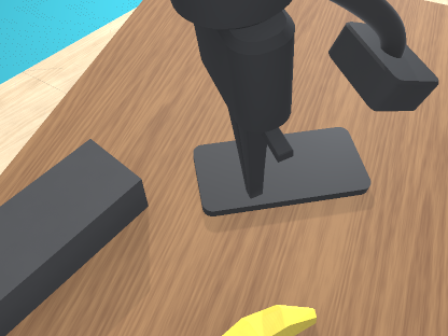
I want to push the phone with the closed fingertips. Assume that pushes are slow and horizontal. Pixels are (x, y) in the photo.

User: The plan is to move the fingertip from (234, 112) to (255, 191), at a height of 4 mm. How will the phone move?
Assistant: It slides, and turns counterclockwise by about 35° (seen from above).
